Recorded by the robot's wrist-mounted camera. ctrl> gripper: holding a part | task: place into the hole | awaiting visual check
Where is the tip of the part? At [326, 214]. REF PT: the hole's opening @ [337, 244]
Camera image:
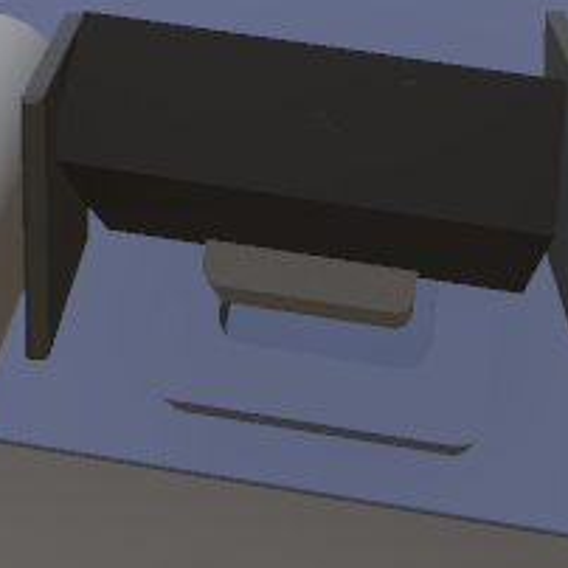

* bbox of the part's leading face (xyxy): [217, 108, 430, 326]
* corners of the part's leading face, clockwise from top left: [252, 108], [430, 135], [405, 326], [217, 296]
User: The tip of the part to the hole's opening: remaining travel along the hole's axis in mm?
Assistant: Unclear from nearly end-on: about 0 to 13 mm. A side view would help.
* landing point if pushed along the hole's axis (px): [328, 226]
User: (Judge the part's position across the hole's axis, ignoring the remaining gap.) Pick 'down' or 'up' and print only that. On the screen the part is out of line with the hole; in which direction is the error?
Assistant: up
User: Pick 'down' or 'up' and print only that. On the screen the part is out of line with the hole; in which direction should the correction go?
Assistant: down
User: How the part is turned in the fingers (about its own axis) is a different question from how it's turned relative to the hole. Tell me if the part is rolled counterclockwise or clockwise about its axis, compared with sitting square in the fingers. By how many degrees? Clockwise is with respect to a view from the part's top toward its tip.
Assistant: clockwise, 9°
